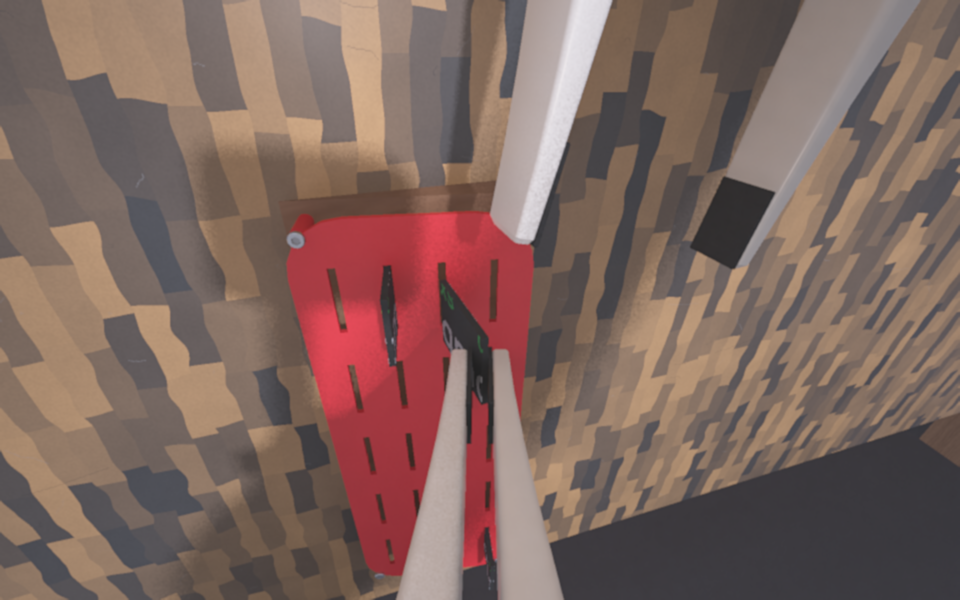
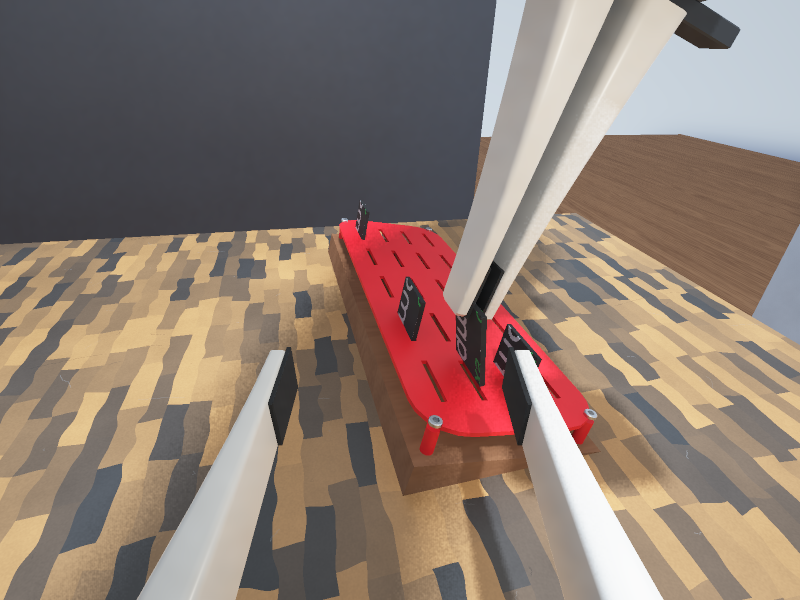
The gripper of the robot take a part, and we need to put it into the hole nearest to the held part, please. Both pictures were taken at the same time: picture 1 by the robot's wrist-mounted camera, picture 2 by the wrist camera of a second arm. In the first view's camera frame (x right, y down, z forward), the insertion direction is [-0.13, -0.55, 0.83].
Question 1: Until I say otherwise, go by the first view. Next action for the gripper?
Swing the part's back end 16° to the left, pivoting on its leading end. Move the part 4 mm nearer to the camera. Then guide it straight in.
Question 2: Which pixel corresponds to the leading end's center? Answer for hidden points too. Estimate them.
[444, 311]
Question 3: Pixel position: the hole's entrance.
[443, 295]
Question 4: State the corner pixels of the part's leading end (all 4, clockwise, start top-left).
[439, 280], [445, 278], [448, 339], [443, 340]
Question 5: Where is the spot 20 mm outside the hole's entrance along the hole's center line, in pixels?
[447, 332]
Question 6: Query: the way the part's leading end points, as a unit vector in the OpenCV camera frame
[-0.41, -0.51, 0.76]
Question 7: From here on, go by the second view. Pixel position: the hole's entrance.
[472, 379]
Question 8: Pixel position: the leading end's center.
[469, 367]
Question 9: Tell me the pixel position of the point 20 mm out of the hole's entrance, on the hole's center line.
[486, 337]
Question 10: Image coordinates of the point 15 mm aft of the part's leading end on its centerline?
[469, 337]
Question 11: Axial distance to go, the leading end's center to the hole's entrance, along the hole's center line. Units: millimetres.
3 mm
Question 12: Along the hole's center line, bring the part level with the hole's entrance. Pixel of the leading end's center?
[467, 372]
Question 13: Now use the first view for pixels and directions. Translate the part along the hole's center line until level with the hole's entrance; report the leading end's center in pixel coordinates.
[443, 306]
